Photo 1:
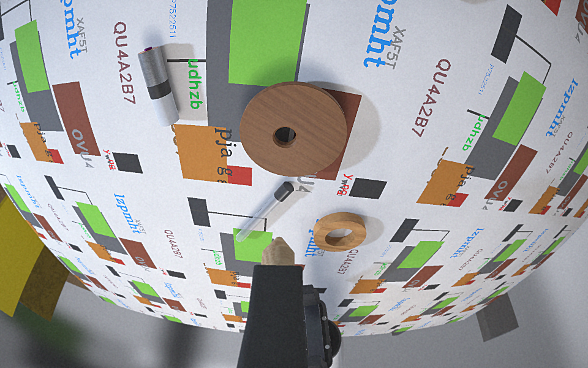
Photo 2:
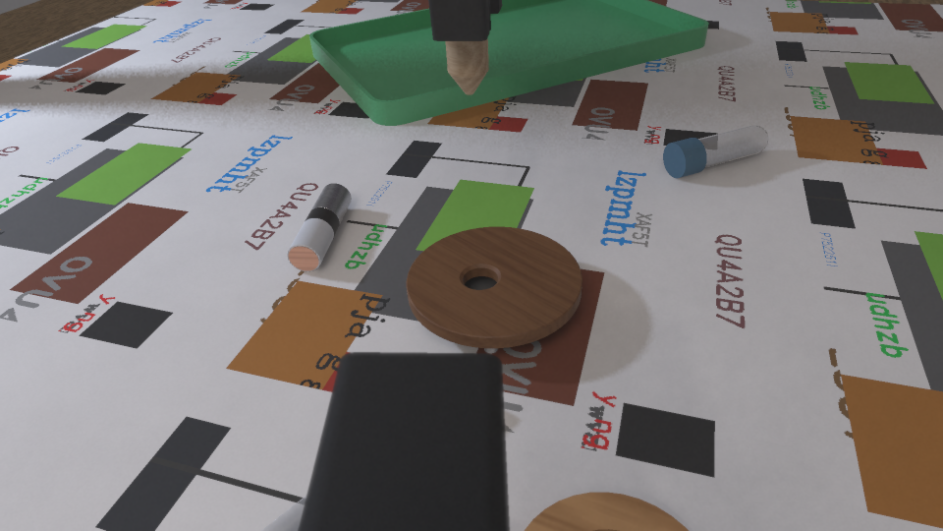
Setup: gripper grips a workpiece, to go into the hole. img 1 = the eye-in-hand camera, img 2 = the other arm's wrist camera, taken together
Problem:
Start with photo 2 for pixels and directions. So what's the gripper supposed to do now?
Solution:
Shift the workpiece 1 mm to the far side. Then slide it straight in.
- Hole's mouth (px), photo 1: x=285, y=137
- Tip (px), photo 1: x=279, y=238
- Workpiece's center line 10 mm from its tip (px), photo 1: x=278, y=260
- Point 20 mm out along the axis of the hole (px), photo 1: x=284, y=156
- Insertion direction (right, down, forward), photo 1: [0.01, -0.68, 0.74]
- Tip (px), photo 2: x=469, y=93
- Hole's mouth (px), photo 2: x=480, y=276
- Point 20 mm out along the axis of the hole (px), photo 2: x=477, y=232
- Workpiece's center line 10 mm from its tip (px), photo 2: x=467, y=60
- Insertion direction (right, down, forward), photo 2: [0.05, 0.79, 0.61]
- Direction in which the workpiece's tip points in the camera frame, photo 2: [0.05, 0.79, 0.61]
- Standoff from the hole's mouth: 72 mm
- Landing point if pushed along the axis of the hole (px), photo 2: x=479, y=278
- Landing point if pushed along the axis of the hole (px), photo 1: x=285, y=138
